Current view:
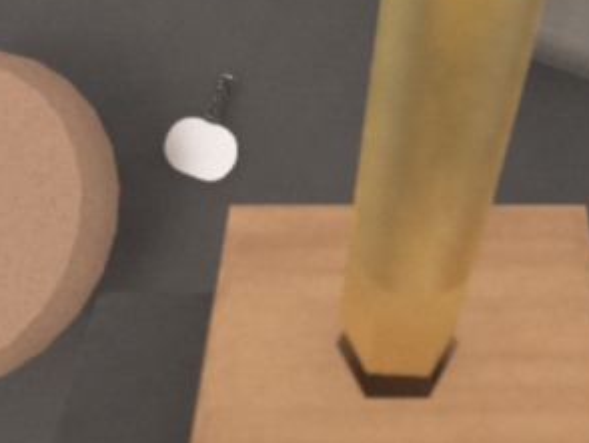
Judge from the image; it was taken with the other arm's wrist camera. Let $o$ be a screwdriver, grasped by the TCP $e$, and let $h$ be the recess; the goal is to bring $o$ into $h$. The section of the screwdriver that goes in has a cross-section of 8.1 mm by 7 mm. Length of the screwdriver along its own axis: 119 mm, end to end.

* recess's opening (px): (397, 343)
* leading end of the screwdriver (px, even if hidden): (397, 326)
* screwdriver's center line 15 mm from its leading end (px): (424, 187)
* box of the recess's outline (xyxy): [338, 293, 455, 398]
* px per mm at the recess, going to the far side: 14.1
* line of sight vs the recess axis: 29 degrees
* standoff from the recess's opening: 2.1 mm
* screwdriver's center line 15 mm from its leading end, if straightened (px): (397, 185)
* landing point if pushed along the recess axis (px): (397, 343)
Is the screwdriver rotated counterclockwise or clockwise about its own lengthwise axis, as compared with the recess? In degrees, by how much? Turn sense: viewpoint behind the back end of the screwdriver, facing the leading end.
0 degrees
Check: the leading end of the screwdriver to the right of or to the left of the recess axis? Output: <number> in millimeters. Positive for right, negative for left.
0.0
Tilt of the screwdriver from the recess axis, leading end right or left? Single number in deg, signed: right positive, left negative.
-6
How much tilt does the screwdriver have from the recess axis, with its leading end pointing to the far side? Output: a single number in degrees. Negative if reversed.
0
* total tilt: 6 degrees
